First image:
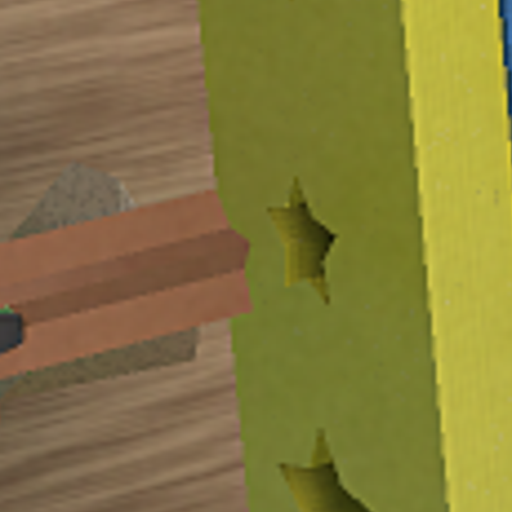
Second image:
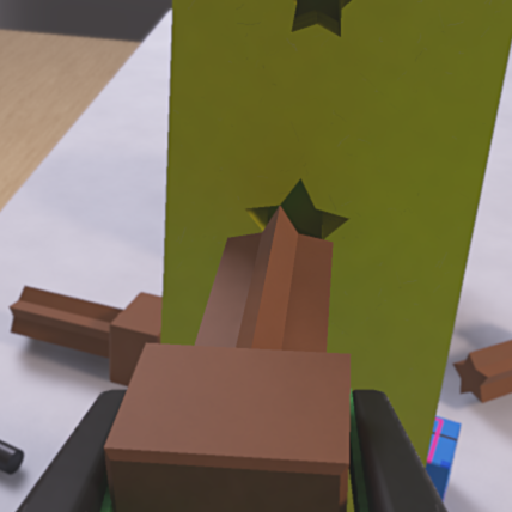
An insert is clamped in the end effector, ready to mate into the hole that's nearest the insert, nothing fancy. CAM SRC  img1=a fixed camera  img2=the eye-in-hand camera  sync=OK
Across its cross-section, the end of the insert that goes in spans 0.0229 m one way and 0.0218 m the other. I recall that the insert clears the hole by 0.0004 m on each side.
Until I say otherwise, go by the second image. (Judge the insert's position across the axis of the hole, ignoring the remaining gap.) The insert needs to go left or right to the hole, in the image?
Right

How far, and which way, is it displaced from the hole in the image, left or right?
3.1 mm left

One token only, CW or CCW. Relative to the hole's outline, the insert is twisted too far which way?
CCW

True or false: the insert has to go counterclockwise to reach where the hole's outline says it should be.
False.

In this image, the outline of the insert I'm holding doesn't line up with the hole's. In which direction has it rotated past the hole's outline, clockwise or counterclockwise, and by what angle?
Counterclockwise, 5°.

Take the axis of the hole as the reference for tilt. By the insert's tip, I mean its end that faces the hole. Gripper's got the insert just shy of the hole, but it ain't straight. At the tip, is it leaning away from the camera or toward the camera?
Toward

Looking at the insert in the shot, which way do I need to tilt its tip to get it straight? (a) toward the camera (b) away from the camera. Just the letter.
b

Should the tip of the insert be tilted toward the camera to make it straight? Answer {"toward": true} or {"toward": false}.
{"toward": false}

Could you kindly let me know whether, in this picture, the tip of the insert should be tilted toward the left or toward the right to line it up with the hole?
The tip should be tilted toward the left.

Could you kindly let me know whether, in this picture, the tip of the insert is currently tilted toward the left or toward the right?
The tip is tilted toward the right.
